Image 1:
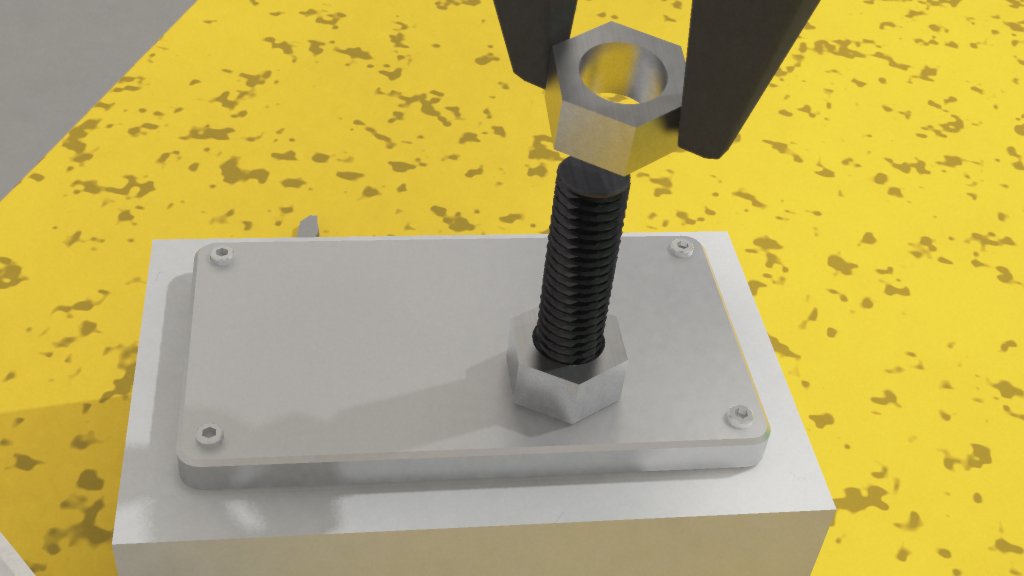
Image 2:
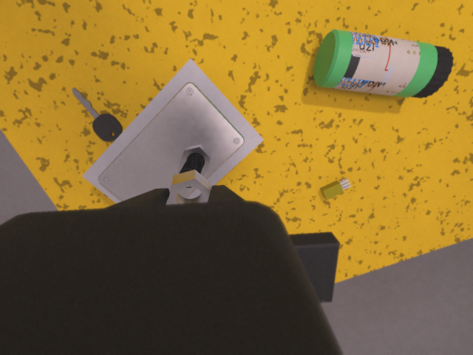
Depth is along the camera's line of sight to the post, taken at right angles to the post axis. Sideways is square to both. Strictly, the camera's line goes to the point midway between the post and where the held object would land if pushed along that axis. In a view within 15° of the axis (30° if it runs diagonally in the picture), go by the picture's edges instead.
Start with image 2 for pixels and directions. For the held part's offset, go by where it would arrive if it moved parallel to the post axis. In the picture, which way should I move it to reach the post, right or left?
left
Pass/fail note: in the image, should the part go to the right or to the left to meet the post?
To the left
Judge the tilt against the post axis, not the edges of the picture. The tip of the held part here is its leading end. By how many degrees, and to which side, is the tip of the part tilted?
10° to the left
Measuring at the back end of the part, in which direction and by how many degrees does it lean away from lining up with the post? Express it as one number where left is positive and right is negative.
-10°
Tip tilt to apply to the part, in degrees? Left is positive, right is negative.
-10°
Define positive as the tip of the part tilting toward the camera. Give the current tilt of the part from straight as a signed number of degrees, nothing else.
5
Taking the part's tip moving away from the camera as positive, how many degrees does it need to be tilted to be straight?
5°
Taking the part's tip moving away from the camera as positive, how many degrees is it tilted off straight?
-5°
